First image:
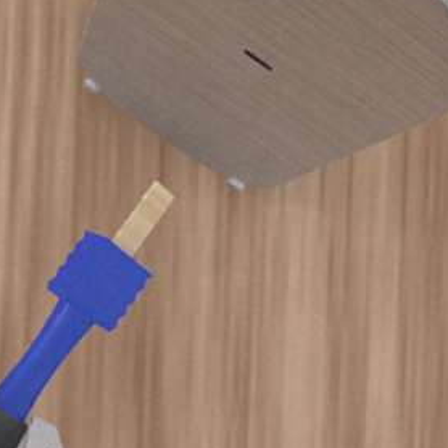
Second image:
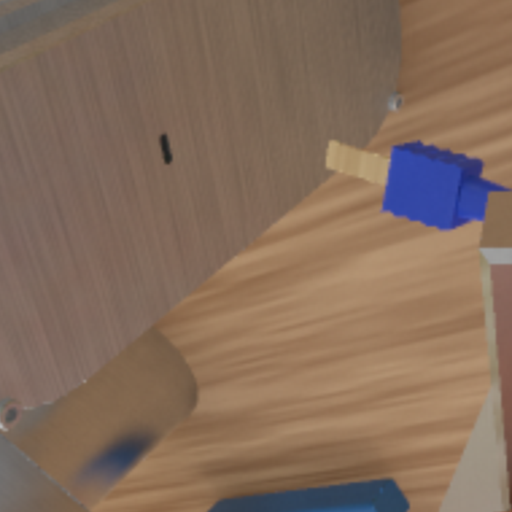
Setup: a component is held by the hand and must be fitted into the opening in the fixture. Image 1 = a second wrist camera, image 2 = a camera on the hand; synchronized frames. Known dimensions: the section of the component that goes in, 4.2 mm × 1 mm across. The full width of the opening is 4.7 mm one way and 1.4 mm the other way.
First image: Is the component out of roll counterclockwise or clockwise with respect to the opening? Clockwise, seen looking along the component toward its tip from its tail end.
Clockwise
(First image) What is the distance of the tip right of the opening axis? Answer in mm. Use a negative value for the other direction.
-1.5
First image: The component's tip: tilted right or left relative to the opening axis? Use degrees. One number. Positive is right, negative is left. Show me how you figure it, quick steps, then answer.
Tip at (164, 189)
30 mm back along its center line: (52, 344)
If it were straight, that would be at (62, 351)
The difference has a component of 11.6 px left
At about 6.51 px/mm, that's 11.6 / 6.51 = 1.8 mm
Its tail end leans asin(1.8 / 30) = 3° that way, so its tip points right
Answer: +3
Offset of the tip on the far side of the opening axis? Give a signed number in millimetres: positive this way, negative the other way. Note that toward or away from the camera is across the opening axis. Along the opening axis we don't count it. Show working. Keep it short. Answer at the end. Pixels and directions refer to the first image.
The first image: tip at (164, 189), opening at (257, 60)
The second image: tip at (328, 153), opening at (166, 148)
Let g be the gap along the axis, d the offset away from the first image's camera, and s the offset to the right in the first image
s ≈ -1.5 mm
In the first image it looks 23.9 mm out along the axis: 0.93 g + 0.37 d = 23.9
In the second image it looks -5.4 mm across the axis (down is positive): -0.67 d - 0.75 s = -5.4
Solving: g = 21.8 mm, d = 9.7 mm
Answer: +9.7
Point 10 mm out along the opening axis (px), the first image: (222, 116)
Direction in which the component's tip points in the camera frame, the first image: [0.58, -0.81, 0.10]
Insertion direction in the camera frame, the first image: [0.53, -0.85, 0.08]
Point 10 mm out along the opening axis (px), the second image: (222, 163)
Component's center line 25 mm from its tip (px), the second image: (476, 198)
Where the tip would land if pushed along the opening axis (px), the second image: (208, 124)
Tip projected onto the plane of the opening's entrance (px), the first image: (237, 74)
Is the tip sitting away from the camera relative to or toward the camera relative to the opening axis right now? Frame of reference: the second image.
Away
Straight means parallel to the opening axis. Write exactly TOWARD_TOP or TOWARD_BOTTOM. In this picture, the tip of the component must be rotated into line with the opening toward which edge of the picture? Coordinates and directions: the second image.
TOWARD_BOTTOM
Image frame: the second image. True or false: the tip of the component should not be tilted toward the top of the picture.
True
